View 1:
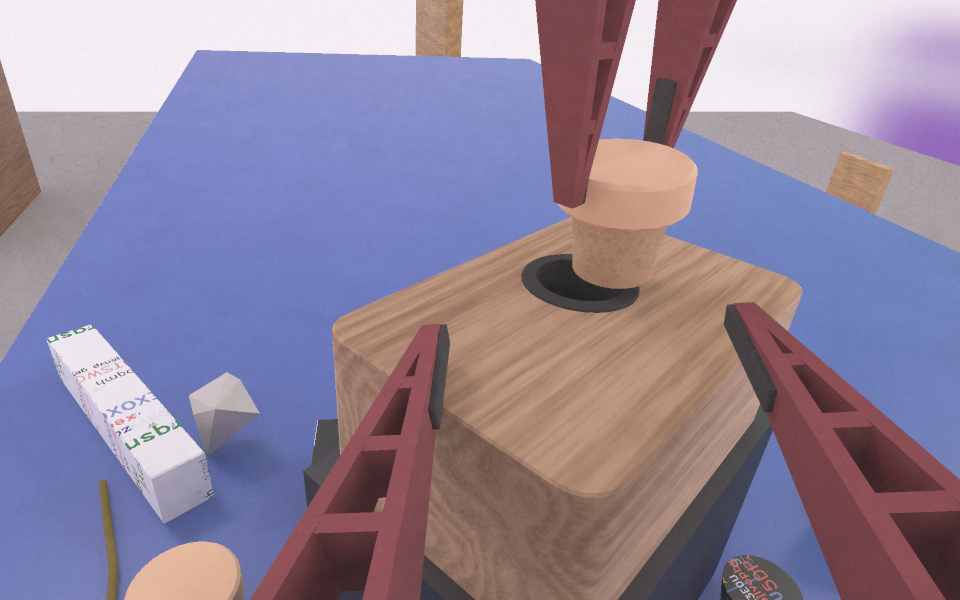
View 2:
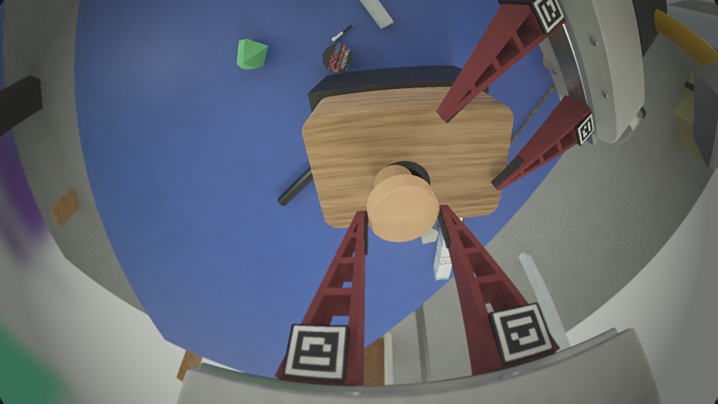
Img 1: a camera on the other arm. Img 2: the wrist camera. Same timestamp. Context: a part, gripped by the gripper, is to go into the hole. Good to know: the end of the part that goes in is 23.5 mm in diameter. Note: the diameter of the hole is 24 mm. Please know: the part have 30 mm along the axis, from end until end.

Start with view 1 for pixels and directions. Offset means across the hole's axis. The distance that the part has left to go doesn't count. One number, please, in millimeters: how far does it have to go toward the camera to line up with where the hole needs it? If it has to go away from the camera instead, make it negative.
+2 mm
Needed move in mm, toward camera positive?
2 mm
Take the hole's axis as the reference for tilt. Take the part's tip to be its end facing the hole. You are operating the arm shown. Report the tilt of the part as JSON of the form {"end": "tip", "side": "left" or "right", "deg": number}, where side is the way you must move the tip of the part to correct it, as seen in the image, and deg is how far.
{"end": "tip", "side": "left", "deg": 3}
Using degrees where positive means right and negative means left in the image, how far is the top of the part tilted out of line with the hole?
-3°
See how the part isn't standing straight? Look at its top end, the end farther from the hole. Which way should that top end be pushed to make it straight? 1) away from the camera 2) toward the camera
1
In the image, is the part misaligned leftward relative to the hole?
No
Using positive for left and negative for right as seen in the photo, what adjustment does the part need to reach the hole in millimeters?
+8 mm
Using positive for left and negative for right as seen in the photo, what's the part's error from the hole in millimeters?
-8 mm
